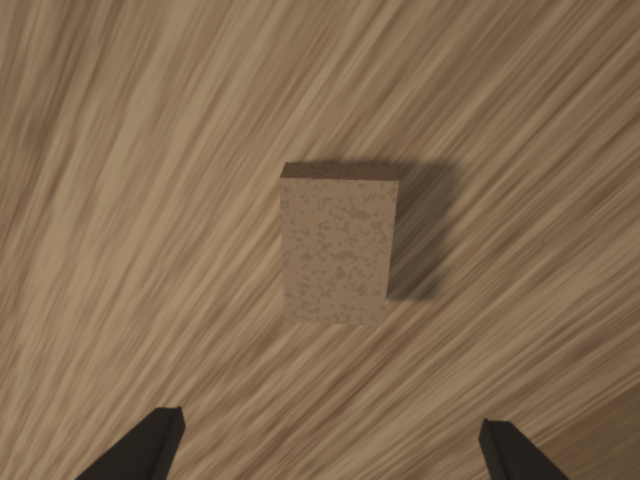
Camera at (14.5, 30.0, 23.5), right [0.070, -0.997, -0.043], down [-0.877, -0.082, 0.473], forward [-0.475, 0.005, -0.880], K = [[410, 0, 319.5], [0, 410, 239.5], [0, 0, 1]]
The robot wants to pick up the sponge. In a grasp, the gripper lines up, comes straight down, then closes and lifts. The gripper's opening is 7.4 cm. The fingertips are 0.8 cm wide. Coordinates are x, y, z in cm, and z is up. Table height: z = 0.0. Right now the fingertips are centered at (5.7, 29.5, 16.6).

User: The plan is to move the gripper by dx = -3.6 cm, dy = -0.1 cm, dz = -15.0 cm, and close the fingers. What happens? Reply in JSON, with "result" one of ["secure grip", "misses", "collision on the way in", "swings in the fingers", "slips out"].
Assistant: {"result": "secure grip"}
